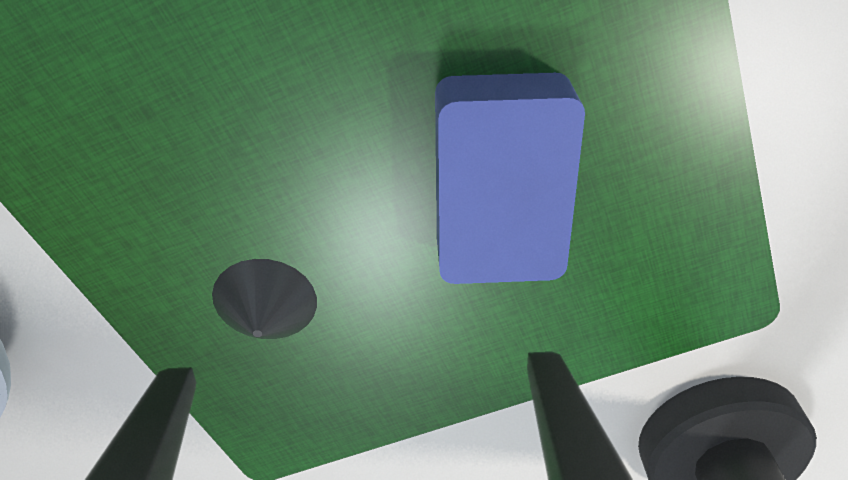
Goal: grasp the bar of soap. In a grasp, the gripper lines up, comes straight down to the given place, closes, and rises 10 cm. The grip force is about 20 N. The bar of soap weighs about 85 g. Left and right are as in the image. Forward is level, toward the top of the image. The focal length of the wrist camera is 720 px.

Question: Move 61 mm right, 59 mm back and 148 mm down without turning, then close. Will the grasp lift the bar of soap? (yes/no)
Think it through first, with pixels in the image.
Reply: Open fingertips: (457, 212) and (608, 206)
Their height above the table: 20 mm
Way in: a finger hits the bar of soap at (457, 212).
Answer: no
